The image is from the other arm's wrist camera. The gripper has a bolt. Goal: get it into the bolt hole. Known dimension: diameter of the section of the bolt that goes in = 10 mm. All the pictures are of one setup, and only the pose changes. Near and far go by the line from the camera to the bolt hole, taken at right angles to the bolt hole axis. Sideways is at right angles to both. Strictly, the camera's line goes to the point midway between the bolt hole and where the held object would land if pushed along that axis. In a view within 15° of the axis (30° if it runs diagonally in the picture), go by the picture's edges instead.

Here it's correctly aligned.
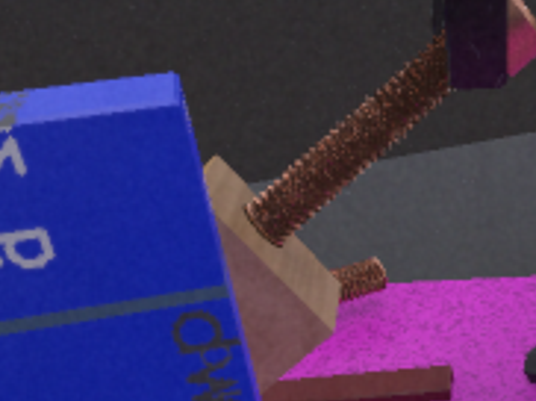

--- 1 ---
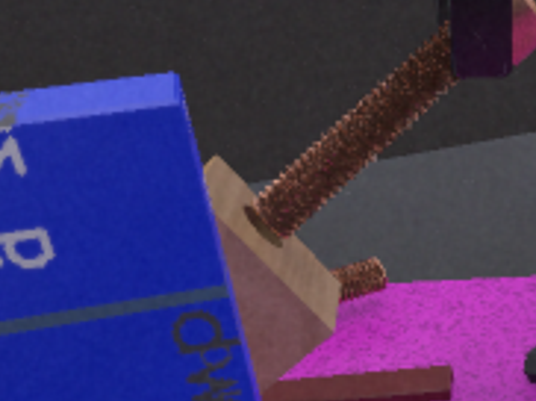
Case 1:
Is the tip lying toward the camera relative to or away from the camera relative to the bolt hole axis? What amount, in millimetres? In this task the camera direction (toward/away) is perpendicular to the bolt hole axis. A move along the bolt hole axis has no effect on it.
0.0 mm
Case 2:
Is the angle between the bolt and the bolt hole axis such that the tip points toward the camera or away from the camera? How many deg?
0°
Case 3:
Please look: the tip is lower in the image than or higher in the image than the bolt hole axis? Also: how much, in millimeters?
0.0 mm
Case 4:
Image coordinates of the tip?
(269, 220)
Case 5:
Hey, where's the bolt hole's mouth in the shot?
(263, 226)

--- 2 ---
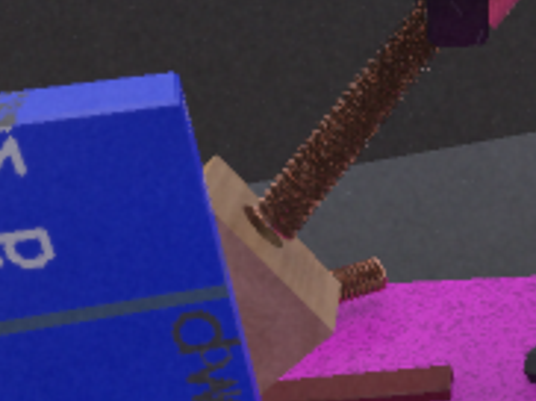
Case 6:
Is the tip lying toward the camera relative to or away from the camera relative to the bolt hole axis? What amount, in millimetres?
Toward, 1.4 mm
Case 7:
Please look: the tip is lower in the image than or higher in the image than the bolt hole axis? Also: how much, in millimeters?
Lower, 0.9 mm
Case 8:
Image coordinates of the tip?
(271, 224)
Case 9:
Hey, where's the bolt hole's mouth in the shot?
(263, 226)

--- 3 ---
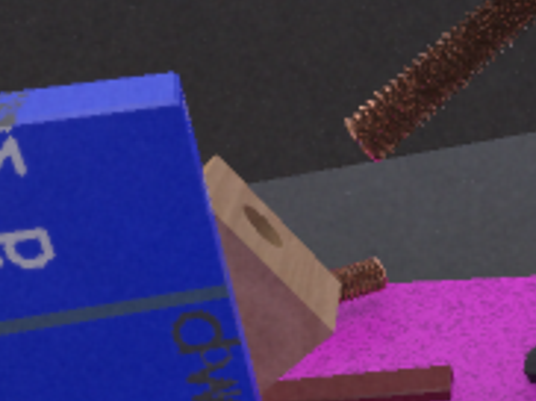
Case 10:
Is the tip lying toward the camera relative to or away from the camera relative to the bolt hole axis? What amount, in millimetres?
Toward, 1.3 mm
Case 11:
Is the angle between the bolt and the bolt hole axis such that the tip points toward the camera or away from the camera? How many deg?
0°
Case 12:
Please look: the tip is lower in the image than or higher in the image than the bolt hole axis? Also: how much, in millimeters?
Lower, 0.6 mm
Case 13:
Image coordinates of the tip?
(362, 142)
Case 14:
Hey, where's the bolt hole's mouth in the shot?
(263, 226)

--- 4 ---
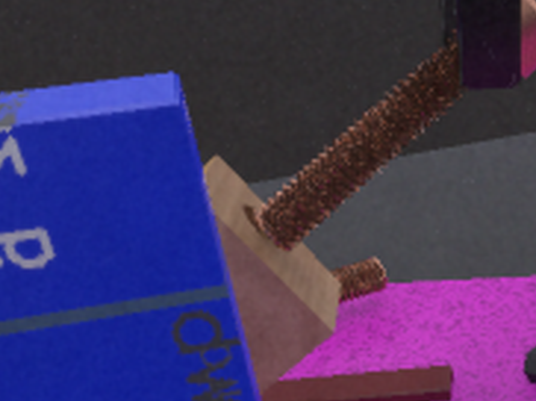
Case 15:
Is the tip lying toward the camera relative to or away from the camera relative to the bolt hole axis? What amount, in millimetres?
Toward, 5.2 mm
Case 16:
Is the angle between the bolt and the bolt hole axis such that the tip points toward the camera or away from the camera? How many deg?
Toward, 1°
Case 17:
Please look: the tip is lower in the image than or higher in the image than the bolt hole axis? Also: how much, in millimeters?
Lower, 1.9 mm
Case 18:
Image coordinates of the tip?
(271, 232)
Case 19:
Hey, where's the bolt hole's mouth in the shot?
(263, 226)

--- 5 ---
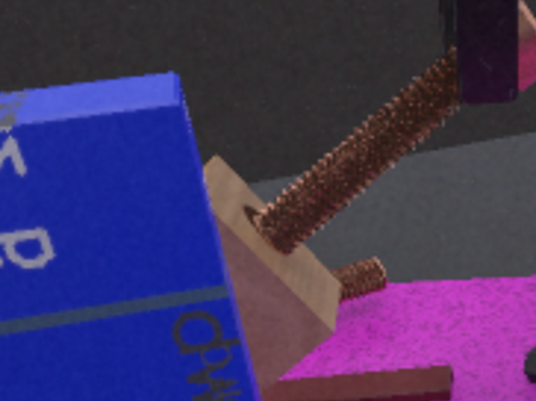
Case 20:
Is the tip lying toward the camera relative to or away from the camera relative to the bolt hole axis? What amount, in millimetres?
Toward, 1.9 mm
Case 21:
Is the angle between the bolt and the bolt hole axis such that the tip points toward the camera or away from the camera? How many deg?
Toward, 1°
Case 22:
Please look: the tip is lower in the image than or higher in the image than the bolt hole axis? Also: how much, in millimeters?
Lower, 2.4 mm
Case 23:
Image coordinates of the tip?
(270, 237)
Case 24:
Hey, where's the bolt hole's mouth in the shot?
(263, 226)

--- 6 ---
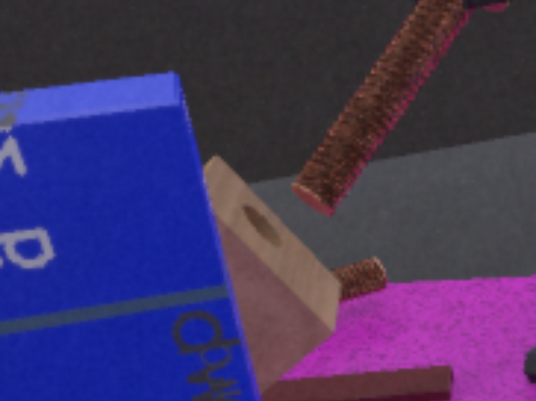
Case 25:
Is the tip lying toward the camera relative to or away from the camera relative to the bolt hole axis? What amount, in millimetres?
Away, 0.9 mm
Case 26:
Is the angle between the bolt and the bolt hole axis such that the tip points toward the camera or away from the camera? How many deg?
Toward, 25°
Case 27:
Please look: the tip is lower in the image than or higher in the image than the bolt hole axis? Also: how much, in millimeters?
Lower, 2.4 mm
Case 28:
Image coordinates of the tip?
(311, 201)
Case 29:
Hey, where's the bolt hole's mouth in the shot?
(263, 226)

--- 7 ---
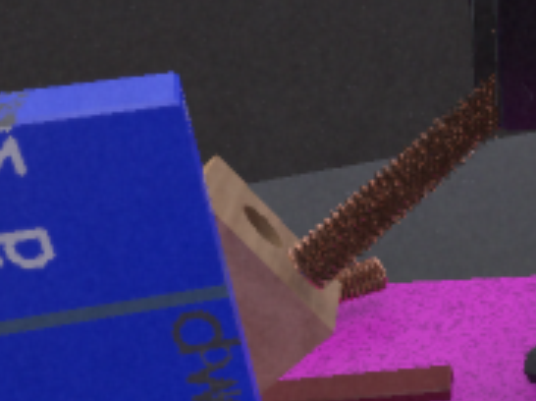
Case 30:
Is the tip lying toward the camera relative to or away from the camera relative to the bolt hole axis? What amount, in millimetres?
Toward, 8.8 mm
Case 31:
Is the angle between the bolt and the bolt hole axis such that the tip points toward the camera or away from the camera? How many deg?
Toward, 3°
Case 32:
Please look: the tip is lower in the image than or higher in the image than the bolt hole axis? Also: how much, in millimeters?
Lower, 11.3 mm
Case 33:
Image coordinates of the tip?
(304, 271)
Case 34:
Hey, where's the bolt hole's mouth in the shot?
(263, 226)
